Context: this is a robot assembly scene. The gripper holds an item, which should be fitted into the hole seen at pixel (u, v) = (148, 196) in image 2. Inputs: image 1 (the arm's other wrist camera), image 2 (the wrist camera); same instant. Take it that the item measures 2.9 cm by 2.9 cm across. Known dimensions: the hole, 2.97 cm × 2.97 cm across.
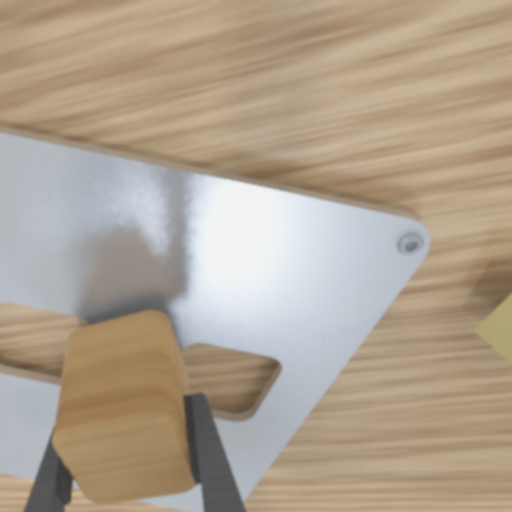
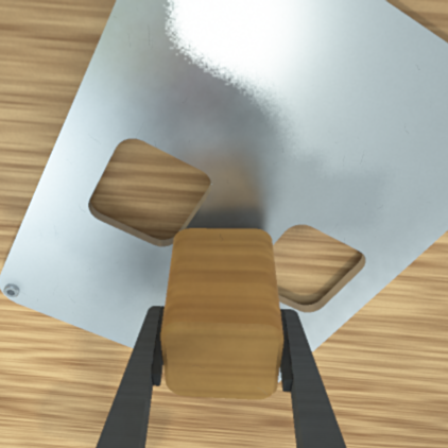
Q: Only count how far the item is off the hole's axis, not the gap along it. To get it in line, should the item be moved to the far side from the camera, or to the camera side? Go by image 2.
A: To the camera side, 21.1 mm.
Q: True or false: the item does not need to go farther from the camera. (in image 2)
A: True
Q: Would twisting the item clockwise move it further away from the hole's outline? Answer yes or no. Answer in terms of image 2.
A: No
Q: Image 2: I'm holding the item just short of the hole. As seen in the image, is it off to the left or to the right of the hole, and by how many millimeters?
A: To the right, 22.5 mm
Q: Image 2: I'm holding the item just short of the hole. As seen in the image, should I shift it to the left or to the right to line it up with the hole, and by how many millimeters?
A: To the left, 22.5 mm
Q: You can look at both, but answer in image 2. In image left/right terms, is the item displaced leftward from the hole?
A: No
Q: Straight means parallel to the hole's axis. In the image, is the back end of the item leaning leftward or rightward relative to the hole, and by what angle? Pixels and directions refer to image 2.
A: Leftward, 2.9°
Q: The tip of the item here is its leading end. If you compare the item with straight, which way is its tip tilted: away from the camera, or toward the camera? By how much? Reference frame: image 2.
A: Toward the camera, 2.0 degrees
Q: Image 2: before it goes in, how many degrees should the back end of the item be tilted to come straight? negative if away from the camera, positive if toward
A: +2.0°
